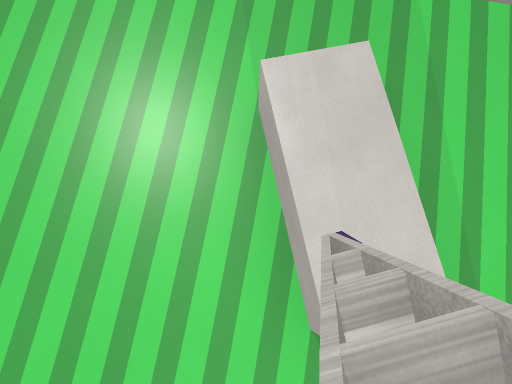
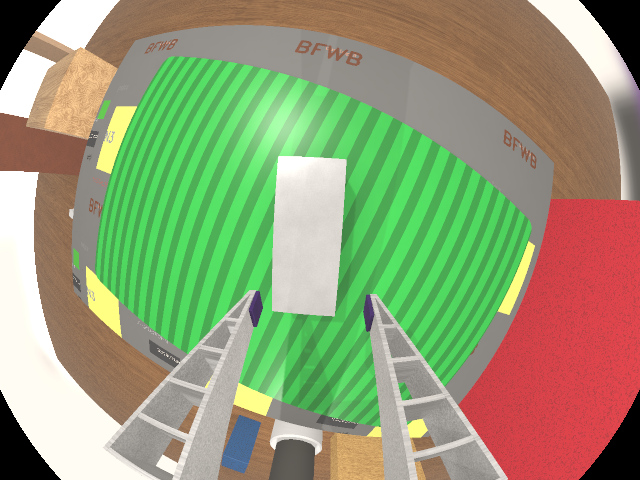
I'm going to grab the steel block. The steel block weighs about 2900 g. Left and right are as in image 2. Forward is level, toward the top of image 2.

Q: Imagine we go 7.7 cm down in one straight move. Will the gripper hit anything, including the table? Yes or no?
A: Yes
